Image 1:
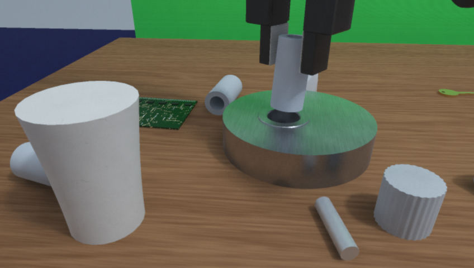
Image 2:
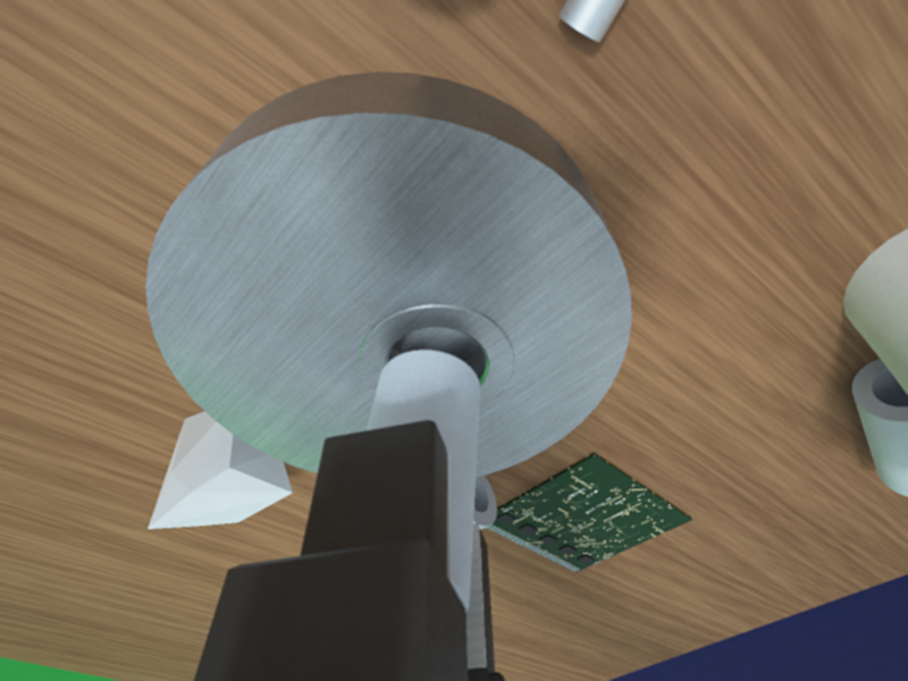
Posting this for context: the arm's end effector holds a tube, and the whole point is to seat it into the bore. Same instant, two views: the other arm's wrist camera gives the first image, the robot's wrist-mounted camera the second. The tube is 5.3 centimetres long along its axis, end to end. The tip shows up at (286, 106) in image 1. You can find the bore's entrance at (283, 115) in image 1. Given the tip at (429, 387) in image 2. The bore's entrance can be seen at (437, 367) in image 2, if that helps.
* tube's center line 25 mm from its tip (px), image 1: (290, 75)
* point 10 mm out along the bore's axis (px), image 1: (284, 104)
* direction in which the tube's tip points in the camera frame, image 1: [-0.07, 0.90, 0.43]
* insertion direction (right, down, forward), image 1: [0.00, 0.88, 0.47]
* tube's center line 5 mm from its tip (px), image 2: (427, 402)
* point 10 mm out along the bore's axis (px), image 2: (436, 395)
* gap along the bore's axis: 7.8 mm
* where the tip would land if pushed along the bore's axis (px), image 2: (430, 366)
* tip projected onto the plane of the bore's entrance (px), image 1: (285, 115)

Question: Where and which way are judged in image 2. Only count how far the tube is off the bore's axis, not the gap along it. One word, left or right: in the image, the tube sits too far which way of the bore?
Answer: left

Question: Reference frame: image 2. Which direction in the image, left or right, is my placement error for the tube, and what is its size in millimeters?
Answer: Left, 1.8 mm

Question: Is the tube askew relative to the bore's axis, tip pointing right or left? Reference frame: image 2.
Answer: right

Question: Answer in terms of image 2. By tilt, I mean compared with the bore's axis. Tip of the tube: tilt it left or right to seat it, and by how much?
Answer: Left by 5°

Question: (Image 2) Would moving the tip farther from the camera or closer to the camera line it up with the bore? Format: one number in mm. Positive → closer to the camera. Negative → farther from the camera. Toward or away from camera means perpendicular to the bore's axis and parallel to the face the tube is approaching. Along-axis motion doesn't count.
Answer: -0.4

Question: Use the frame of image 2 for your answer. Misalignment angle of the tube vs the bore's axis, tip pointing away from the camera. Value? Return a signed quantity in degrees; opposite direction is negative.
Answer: 0

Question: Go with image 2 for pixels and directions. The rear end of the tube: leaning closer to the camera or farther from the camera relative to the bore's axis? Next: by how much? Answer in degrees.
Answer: 0 deg

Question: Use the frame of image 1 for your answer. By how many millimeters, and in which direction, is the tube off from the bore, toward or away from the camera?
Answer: 0.9 mm away from the camera

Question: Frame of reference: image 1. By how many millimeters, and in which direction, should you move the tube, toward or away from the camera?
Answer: 0.9 mm toward the camera

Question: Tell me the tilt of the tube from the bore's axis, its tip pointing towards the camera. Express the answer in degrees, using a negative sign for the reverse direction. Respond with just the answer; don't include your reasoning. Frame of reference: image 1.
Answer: +3
